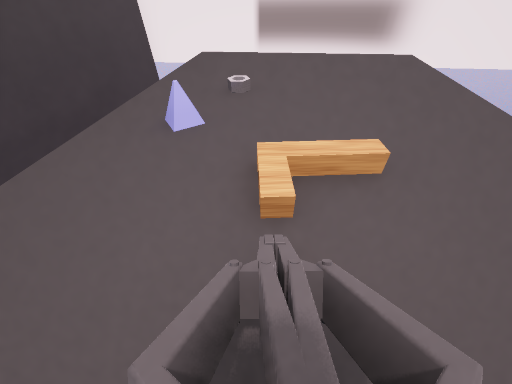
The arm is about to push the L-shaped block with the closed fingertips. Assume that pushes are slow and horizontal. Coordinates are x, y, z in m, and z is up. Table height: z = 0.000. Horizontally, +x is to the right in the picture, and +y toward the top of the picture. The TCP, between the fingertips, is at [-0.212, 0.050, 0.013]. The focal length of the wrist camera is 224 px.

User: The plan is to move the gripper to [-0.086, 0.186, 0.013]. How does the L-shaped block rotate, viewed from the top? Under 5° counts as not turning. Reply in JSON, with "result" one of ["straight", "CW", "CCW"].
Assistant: {"result": "CCW"}

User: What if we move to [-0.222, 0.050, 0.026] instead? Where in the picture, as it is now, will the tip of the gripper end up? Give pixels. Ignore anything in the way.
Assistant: [258, 241]

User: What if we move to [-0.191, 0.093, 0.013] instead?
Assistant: [295, 207]

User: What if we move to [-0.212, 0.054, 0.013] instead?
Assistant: [273, 247]
